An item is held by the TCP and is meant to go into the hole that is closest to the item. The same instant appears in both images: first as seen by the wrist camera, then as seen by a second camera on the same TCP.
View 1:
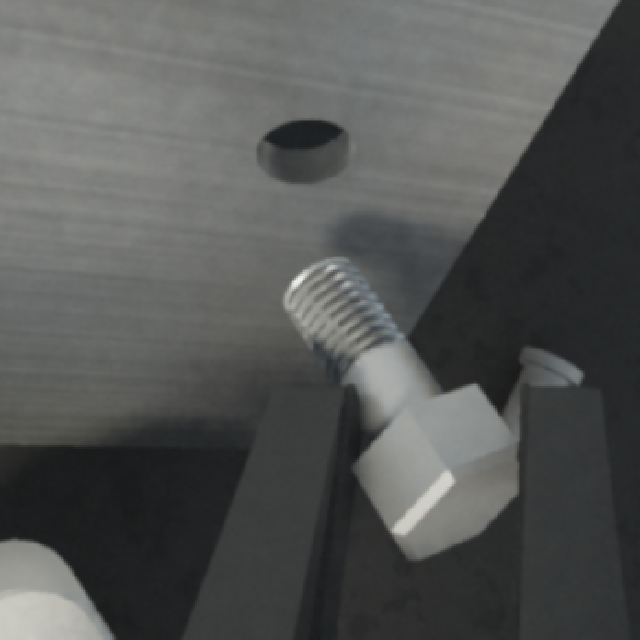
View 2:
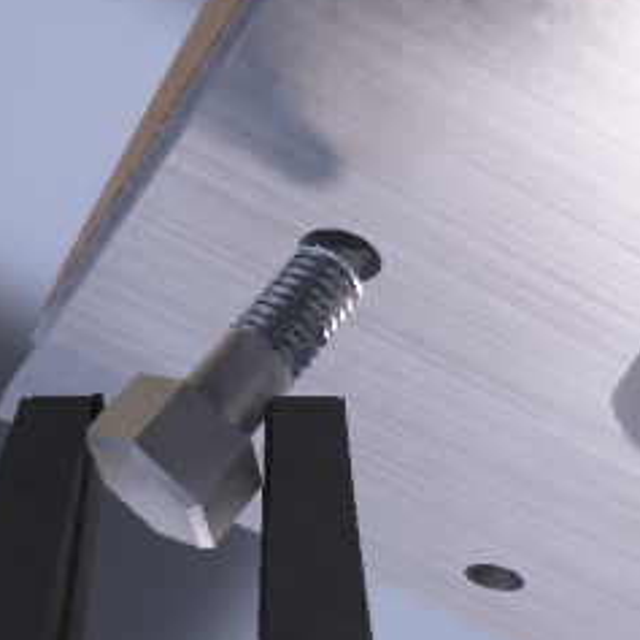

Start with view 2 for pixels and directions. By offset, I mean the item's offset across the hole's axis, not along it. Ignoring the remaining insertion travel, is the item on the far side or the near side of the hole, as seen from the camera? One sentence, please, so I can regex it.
It is on the near side.
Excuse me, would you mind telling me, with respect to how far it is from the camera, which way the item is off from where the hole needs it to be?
Too near the camera
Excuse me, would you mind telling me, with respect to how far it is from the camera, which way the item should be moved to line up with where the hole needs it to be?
Farther from the camera
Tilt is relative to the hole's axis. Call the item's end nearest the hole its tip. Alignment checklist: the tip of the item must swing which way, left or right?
left
